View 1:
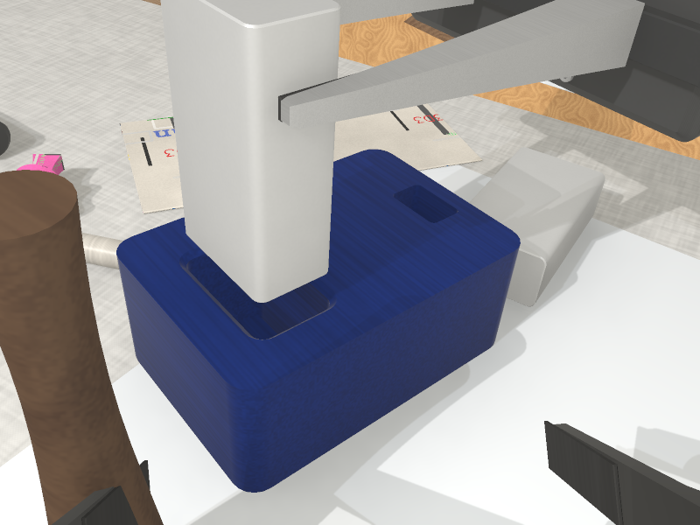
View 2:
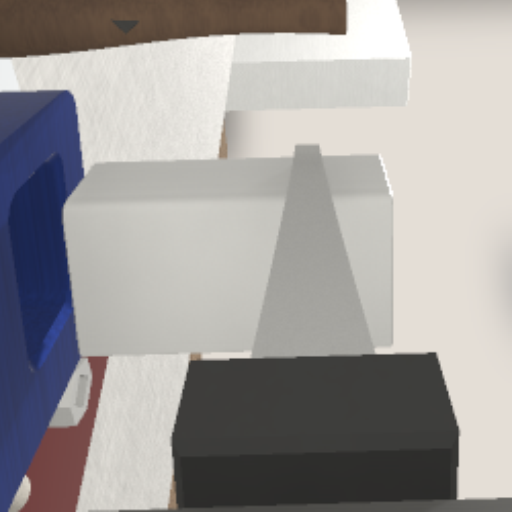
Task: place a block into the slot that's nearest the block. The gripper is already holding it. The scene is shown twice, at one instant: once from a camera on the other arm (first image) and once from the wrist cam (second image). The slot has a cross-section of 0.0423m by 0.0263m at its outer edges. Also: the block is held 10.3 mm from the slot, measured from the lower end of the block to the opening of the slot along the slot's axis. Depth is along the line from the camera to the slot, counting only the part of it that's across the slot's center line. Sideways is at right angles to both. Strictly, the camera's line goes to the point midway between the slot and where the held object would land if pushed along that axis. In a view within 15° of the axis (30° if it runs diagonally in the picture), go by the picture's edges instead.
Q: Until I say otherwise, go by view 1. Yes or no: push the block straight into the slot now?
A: Yes. It's lined up and straight, so push it straight in.
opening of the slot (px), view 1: (256, 278)
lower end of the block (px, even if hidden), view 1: (255, 251)
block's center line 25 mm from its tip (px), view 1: (252, 177)
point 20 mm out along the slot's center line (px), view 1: (254, 224)
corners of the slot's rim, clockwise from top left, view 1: (181, 258), (254, 228), (335, 300), (259, 338)
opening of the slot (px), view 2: (47, 256)
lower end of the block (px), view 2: (88, 255)
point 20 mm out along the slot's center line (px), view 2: (127, 254)
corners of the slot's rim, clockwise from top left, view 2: (58, 154), (75, 296), (34, 370), (10, 206)
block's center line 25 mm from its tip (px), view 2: (188, 252)
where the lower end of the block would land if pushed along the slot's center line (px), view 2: (47, 256)
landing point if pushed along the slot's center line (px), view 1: (256, 278)
